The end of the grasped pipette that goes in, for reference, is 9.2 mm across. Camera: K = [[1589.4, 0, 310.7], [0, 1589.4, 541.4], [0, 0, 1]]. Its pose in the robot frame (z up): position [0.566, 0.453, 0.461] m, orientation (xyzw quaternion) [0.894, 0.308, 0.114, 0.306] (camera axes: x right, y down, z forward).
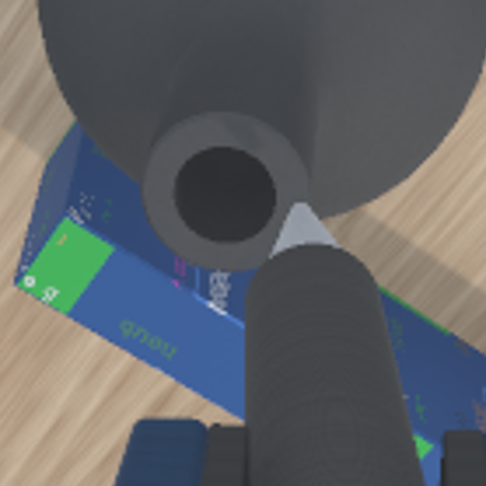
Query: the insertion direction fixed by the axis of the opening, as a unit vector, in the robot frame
[0.07, 0.00, -1.00]
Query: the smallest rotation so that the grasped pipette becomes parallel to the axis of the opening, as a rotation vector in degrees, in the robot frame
[9, 1, 1]
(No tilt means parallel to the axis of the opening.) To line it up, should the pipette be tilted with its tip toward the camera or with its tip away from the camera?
Tilt it 8° with its tip toward the camera.
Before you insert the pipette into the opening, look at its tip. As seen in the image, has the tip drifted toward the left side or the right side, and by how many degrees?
The left side, 3 degrees
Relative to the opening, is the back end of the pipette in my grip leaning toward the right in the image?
Yes
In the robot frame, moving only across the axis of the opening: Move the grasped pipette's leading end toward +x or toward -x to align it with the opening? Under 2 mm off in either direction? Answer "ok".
-x
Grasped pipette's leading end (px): [300, 212]
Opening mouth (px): [224, 196]
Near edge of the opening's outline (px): [231, 147]
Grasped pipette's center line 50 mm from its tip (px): [328, 435]
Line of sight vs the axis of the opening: 24°
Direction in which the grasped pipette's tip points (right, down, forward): [-0.04, -0.47, 0.88]
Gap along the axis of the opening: 3 mm
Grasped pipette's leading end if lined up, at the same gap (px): [222, 207]
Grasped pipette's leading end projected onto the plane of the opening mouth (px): [301, 200]
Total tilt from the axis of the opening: 9°
